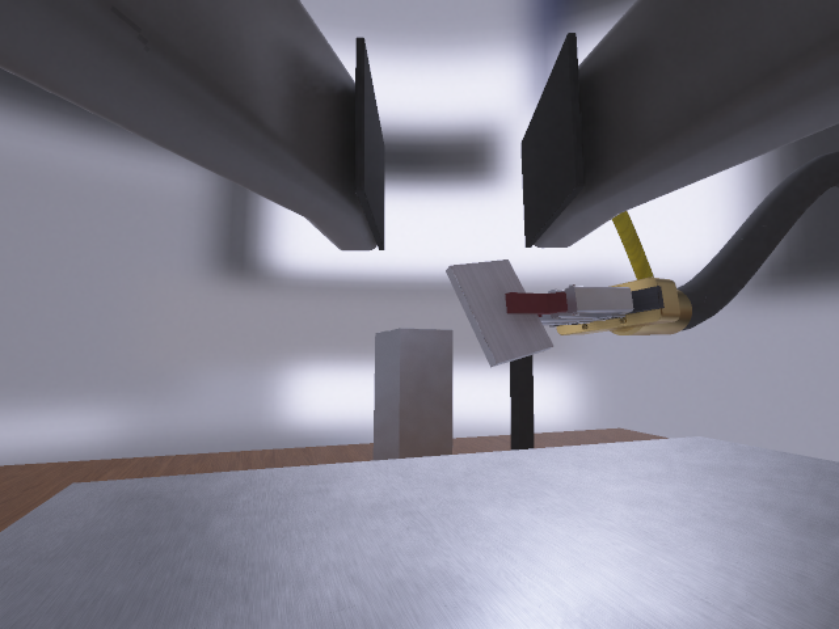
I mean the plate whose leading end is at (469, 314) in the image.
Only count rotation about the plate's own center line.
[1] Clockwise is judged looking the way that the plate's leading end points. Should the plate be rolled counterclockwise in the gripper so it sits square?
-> yes

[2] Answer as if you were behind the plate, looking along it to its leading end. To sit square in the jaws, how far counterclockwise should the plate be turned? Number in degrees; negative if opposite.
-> 18

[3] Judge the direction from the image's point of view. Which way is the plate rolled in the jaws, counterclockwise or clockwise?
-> counterclockwise
